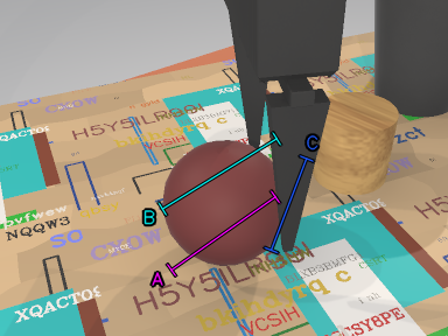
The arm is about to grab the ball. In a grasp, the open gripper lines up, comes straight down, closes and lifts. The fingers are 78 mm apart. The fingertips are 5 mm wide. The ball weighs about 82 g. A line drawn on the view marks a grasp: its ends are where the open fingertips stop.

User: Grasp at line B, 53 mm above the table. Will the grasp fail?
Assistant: Yes.
